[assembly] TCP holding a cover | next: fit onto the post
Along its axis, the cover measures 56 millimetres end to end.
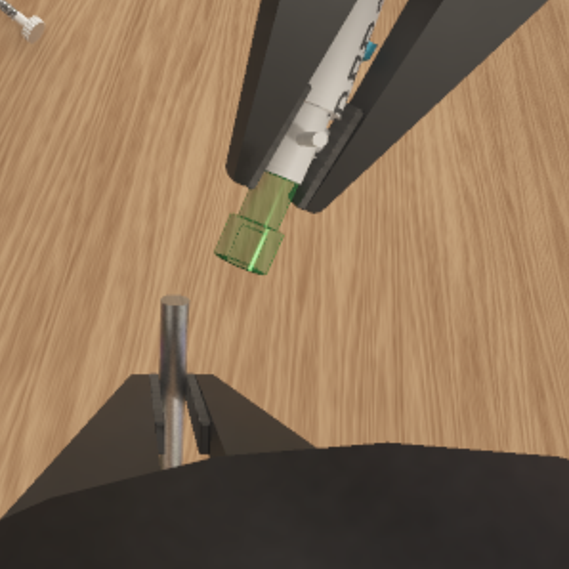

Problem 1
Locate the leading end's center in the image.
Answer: (239, 264)
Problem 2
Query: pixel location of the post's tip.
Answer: (175, 300)
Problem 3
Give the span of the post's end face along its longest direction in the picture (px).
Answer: 29 px
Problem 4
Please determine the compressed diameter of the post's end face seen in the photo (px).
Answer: 11 px
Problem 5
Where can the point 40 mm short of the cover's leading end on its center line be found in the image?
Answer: (322, 74)
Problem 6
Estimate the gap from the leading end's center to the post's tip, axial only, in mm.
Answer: 2 mm
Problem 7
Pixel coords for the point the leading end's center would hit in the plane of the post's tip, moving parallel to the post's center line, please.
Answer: (238, 274)
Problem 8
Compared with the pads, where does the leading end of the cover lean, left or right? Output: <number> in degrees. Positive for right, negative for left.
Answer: 0
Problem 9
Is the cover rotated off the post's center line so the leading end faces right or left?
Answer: left
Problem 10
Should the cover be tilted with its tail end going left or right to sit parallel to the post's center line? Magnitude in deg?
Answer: left, 20°
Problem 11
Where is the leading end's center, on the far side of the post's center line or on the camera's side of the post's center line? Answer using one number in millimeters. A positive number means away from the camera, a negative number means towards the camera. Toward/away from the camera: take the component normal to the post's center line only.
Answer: 16
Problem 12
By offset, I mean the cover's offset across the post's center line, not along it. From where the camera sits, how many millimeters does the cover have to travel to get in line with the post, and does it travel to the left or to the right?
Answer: 12 mm, to the left
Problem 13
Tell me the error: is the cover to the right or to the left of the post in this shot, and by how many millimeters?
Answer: To the right, 12 millimeters
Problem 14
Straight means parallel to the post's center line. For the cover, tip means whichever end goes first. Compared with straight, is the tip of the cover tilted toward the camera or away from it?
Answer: The tip is tilted 10° toward the camera.
